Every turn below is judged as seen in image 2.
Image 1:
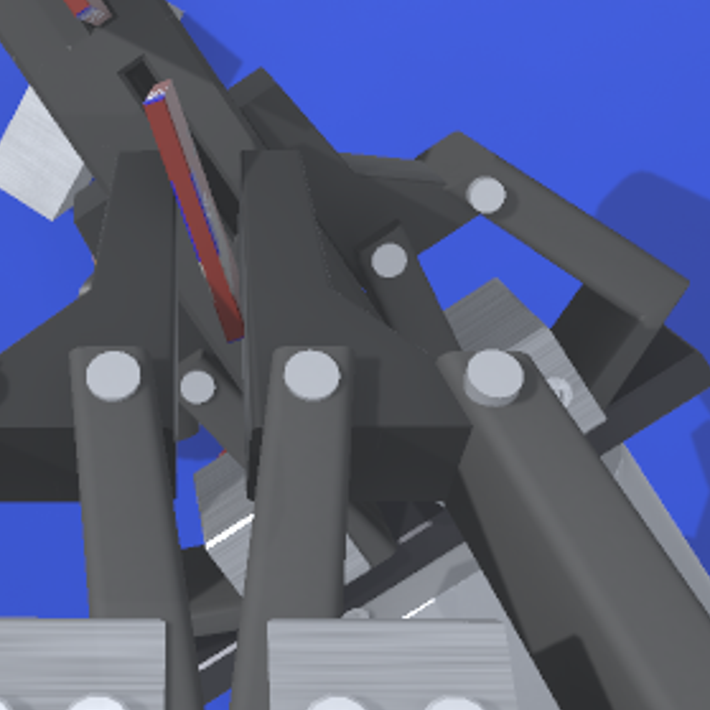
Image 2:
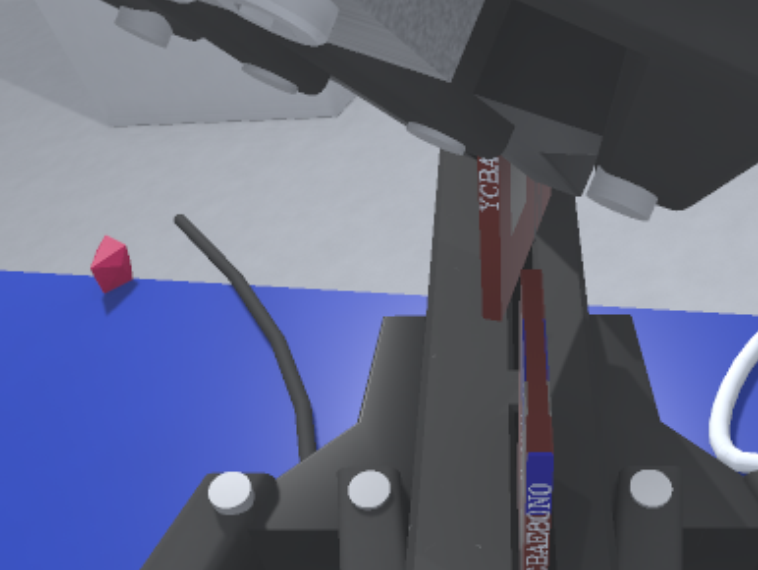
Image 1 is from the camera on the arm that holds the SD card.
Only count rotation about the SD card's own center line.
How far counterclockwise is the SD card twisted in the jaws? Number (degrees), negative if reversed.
+19
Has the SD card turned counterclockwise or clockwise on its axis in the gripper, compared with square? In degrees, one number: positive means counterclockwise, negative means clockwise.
+19
